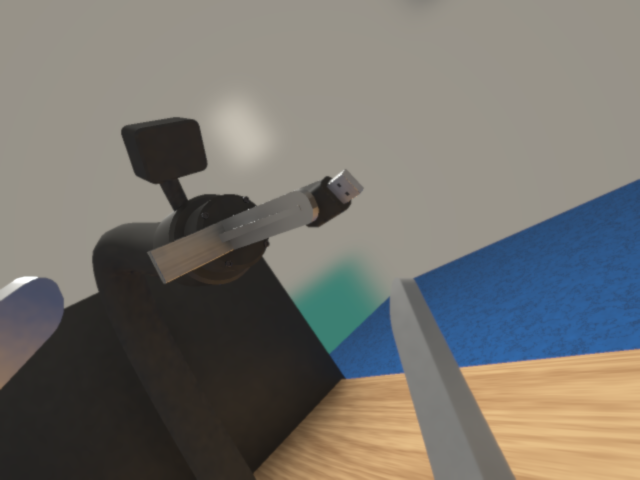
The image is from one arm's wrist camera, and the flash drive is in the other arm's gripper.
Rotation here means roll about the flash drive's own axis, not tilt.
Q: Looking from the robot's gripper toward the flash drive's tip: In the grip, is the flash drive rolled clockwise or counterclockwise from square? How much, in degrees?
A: Clockwise, 20 degrees
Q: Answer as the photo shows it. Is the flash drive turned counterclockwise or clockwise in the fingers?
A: Counterclockwise
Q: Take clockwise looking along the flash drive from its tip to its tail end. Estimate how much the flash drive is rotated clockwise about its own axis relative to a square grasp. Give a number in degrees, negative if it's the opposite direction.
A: -20
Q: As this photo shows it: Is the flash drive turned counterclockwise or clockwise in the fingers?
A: Counterclockwise
